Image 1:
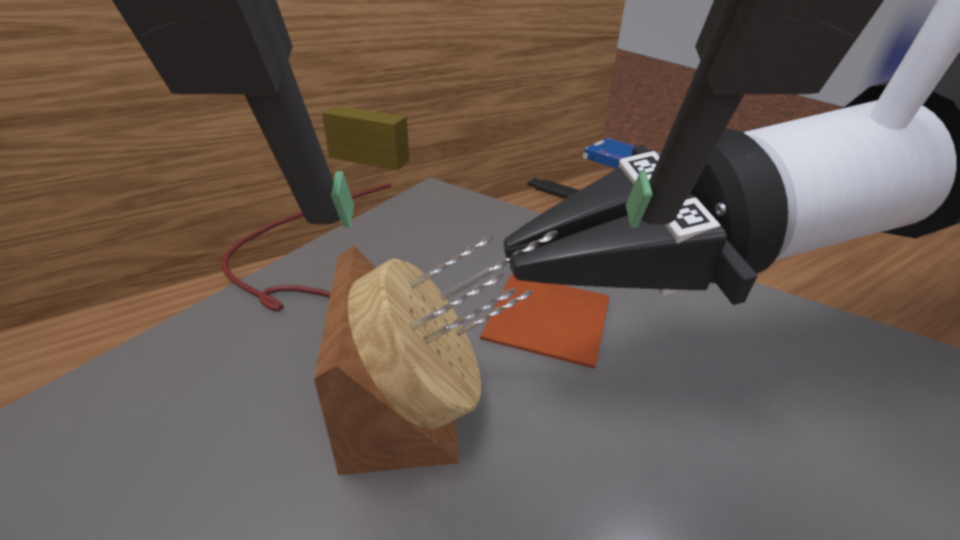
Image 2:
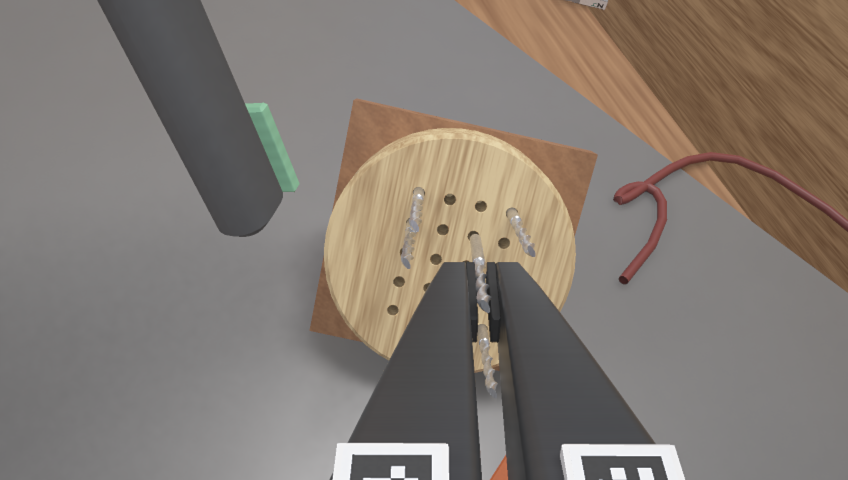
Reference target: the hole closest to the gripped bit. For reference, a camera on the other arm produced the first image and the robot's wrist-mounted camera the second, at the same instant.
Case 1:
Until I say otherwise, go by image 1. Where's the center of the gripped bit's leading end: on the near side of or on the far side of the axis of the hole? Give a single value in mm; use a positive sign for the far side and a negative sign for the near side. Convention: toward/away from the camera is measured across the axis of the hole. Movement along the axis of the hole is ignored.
-1.5
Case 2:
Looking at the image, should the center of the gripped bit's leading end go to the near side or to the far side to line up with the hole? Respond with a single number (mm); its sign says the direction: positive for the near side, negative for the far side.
-1.5
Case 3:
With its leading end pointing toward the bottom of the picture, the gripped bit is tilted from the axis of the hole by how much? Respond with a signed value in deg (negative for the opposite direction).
-1
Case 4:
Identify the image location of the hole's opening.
(424, 311)
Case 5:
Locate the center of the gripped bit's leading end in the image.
(442, 297)
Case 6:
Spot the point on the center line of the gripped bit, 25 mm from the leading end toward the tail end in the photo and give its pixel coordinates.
(490, 270)
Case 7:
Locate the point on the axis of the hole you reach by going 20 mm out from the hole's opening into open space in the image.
(461, 289)
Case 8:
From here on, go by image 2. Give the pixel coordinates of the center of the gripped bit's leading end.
(475, 239)
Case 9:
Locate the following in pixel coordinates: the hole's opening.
(473, 236)
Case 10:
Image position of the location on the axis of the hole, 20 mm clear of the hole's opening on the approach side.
(477, 254)
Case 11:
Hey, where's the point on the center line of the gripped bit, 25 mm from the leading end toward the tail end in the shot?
(478, 263)
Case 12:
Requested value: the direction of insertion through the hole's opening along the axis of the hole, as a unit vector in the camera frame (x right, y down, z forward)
[0.02, -0.25, 0.97]
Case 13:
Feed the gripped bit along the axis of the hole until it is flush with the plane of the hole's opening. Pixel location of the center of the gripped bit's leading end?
(473, 230)
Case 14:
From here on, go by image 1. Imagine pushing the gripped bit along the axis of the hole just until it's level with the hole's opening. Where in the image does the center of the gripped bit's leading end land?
(422, 309)
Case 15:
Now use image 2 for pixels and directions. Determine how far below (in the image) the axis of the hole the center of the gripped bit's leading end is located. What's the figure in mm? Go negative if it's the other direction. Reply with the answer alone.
-2.0
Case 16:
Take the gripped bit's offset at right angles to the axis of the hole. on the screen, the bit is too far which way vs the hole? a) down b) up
b
